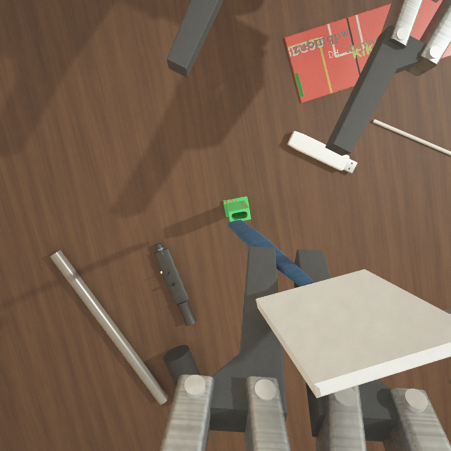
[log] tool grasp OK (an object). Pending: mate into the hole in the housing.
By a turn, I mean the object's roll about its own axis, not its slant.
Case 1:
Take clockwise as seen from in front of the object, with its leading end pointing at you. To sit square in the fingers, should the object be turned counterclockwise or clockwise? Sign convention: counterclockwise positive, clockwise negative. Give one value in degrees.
16
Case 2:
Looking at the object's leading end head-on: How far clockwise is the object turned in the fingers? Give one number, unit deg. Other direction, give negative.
16
